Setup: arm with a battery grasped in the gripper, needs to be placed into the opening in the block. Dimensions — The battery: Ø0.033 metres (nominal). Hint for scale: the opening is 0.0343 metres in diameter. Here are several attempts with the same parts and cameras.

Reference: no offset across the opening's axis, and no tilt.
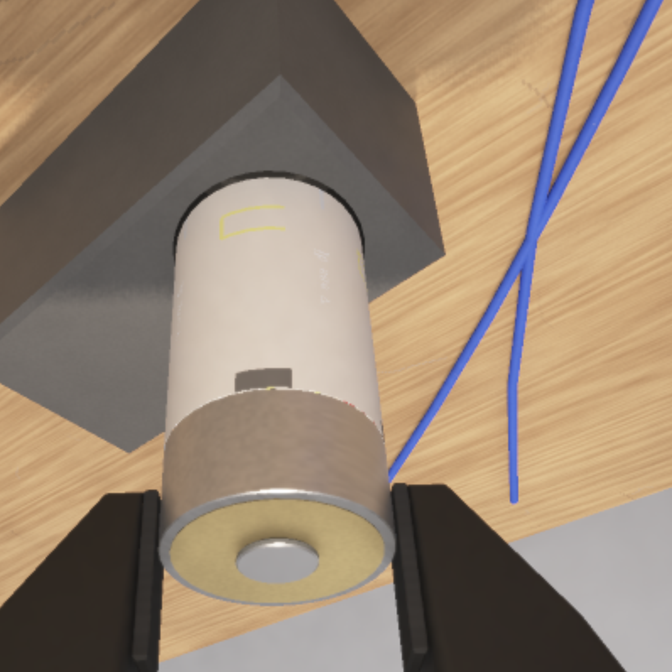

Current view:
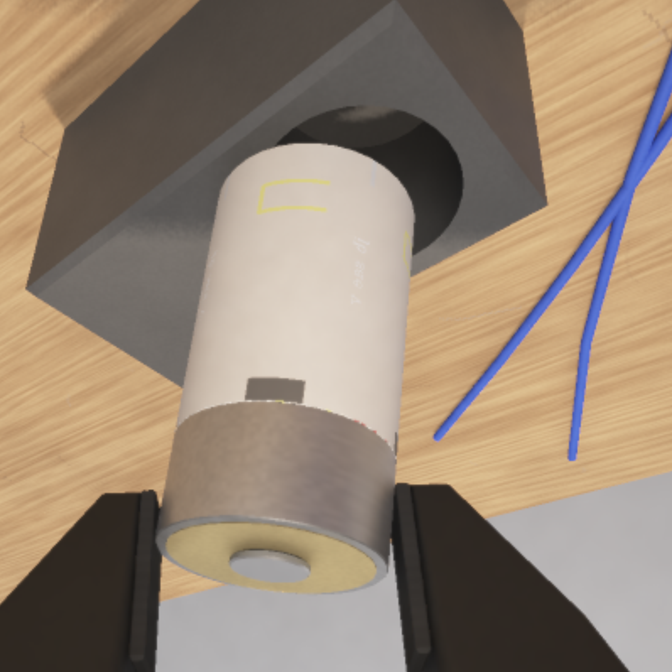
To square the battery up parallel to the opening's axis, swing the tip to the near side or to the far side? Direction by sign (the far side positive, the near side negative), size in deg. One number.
5
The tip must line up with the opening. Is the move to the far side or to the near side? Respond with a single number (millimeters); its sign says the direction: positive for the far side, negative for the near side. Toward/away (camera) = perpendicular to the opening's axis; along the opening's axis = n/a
-1.3
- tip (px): (315, 219)
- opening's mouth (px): (359, 196)

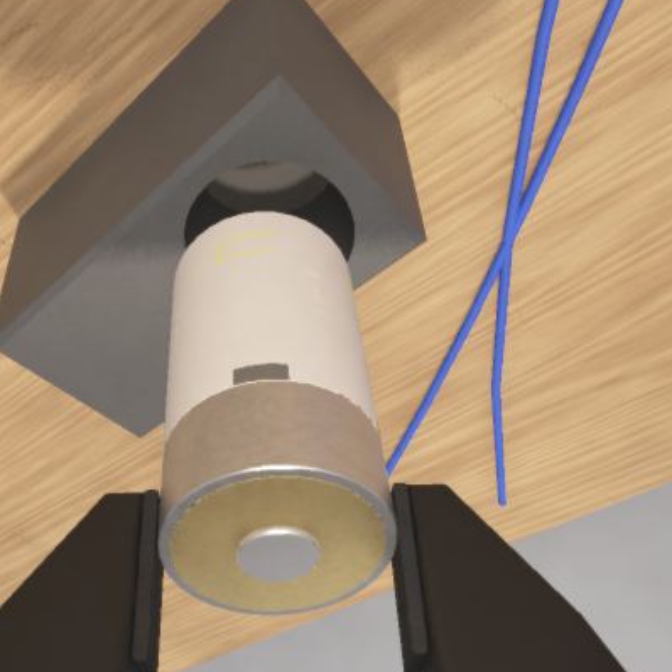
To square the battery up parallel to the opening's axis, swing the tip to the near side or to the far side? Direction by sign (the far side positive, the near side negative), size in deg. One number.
-5
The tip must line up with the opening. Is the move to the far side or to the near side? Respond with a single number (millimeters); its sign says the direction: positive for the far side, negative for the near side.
1.5
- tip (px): (262, 292)
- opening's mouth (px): (269, 240)

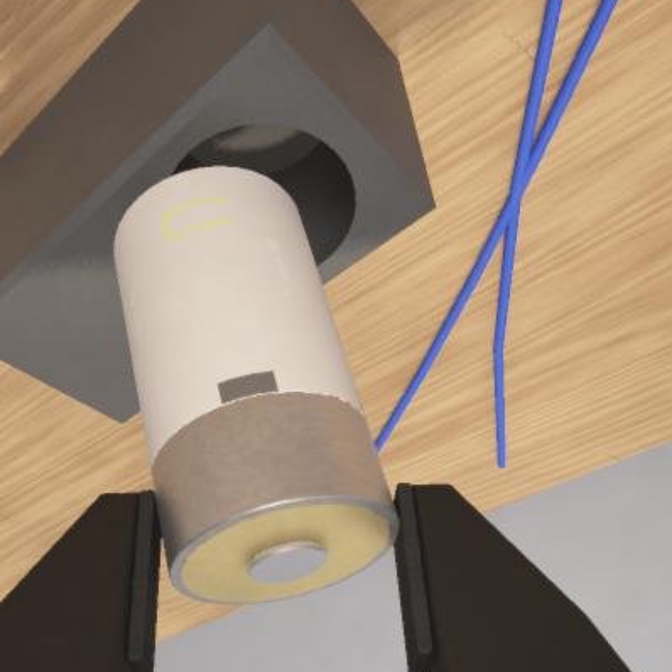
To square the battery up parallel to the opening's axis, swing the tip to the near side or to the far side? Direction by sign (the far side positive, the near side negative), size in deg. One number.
3
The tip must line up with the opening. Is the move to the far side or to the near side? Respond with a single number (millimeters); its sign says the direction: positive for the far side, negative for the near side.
-0.5
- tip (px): (209, 245)
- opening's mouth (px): (260, 212)
